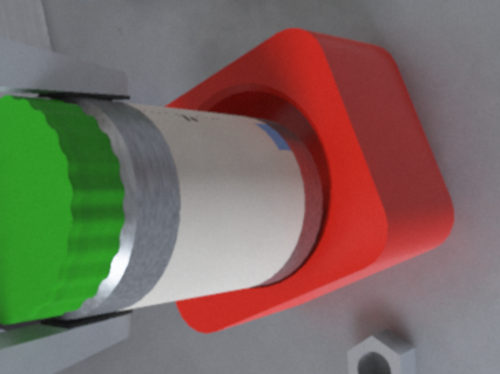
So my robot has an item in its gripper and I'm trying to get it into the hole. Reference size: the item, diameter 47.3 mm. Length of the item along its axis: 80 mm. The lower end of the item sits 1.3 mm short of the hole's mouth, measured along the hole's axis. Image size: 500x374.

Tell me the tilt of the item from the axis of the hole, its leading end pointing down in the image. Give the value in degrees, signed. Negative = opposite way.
3

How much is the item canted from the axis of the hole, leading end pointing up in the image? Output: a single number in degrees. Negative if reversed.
-3

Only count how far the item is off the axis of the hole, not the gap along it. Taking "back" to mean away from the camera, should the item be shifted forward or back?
back

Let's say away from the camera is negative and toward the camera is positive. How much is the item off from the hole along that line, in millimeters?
+5 mm

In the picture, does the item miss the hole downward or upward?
It misses downward in the picture.
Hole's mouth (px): (246, 185)
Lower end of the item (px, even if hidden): (258, 201)
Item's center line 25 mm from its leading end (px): (196, 202)
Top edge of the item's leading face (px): (254, 127)
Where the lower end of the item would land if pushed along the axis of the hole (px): (261, 200)
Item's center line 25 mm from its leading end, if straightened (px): (197, 208)
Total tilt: 3°
